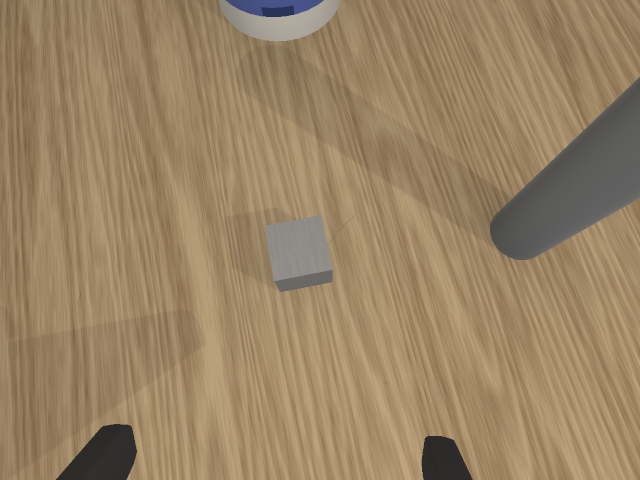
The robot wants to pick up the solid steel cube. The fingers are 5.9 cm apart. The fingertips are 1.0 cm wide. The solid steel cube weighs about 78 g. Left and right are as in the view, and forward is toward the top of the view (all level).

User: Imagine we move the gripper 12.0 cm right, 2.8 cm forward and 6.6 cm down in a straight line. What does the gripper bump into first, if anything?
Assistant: Nothing
